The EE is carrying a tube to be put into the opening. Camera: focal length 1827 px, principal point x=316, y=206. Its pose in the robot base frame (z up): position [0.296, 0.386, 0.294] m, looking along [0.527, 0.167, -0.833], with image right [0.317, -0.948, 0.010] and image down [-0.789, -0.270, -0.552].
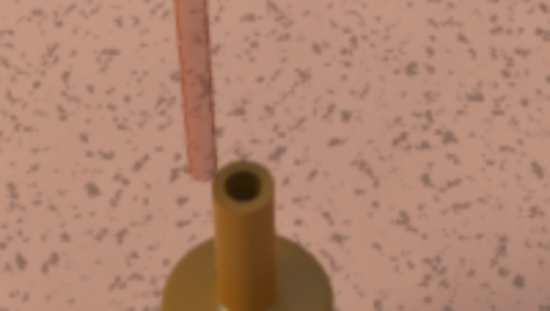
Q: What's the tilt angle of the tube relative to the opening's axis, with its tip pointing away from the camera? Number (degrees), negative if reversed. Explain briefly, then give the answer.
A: Tip at x=203, y=170
30 mm back along its center line: x=193, y=45
If it were straight, that would be at x=194, y=45
The difference has a component of 0.4 px toward the camera
At about 5.75 px/mm, that's 0.4 / 5.75 = 0.1 mm
Its rear end leans asin(0.1 / 30) = 0° that way
Answer: 0
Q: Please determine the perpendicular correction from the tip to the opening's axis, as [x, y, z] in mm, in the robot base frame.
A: [0.7, -6.1, 0.0]
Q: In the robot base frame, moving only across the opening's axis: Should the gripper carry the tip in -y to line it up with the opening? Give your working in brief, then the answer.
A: Move right ≈ 5.9 mm, along [0.39, -0.92, 0.00]
Move away from the camera ≈ -1.7 mm, along [0.92, 0.39, 0.00]
y: 5.9 × -0.92 + -1.7 × 0.39 = -6.1 mm
Answer: yes
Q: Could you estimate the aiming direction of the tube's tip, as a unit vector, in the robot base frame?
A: [0.00, 0.00, -1.00]
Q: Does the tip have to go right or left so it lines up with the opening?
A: right
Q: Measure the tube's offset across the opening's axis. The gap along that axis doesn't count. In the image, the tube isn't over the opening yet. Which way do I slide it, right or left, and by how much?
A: Right, 5.9 mm
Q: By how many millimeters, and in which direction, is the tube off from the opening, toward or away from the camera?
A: 1.7 mm away from the camera
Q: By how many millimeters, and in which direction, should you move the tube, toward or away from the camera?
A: 1.7 mm toward the camera
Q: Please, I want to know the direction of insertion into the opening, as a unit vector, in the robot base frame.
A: [0.00, 0.00, -1.00]
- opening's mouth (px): x=243, y=186
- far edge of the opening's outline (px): x=242, y=170
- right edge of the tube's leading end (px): x=217, y=169
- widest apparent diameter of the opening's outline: 38 px
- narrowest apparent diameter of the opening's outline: 32 px
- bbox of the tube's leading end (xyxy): [188, 158, 217, 182]
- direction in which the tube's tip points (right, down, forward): [-0.01, 0.55, 0.83]
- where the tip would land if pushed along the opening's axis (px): x=203, y=179
